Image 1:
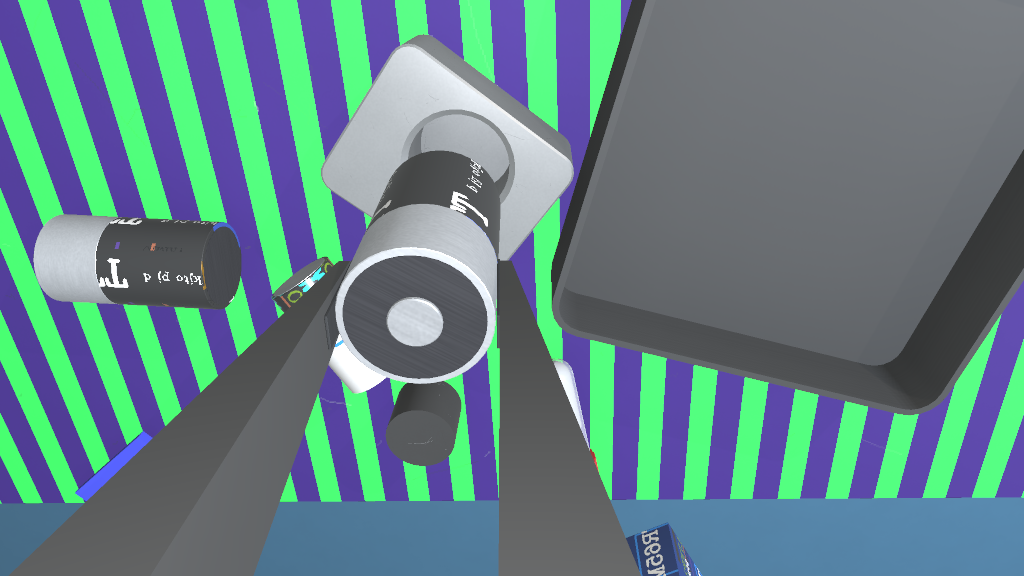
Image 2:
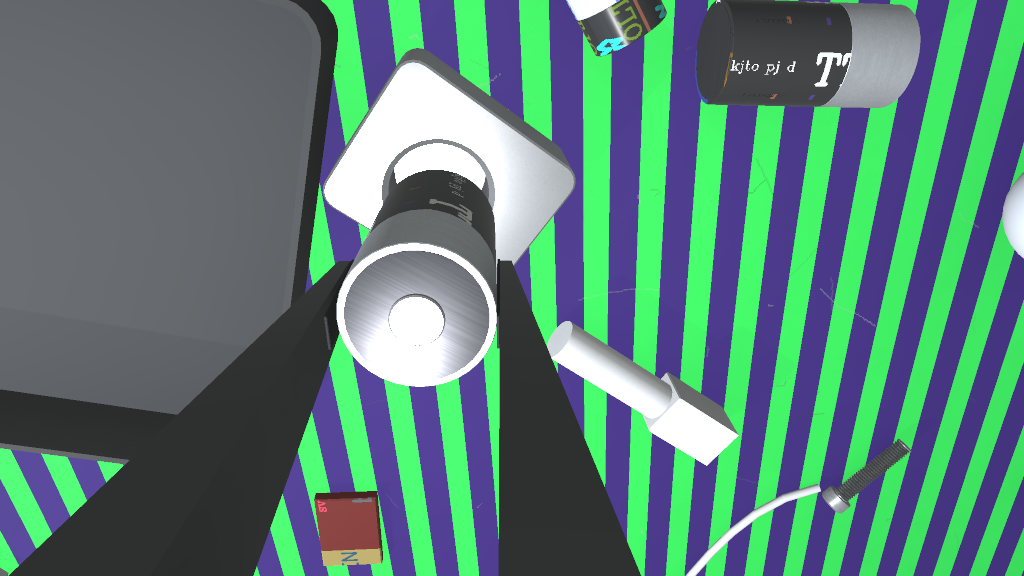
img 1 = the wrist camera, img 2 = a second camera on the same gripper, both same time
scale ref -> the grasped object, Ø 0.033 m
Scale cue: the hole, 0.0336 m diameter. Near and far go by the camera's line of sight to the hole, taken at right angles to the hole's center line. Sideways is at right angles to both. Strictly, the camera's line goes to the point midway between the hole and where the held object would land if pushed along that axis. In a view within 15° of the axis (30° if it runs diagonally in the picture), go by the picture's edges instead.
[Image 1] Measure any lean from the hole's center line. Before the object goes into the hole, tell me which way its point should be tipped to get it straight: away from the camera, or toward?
Away

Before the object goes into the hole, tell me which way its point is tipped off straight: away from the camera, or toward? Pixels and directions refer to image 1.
Toward

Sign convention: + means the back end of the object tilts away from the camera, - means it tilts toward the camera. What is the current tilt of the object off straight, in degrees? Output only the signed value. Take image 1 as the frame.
+1.8

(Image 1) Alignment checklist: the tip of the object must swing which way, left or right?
right

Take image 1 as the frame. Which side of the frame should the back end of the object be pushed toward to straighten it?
Left

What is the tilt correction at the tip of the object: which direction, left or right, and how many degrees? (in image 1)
Right, 3.5°

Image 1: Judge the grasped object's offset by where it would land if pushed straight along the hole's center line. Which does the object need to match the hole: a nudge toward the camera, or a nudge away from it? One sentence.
It needs a nudge toward the camera.
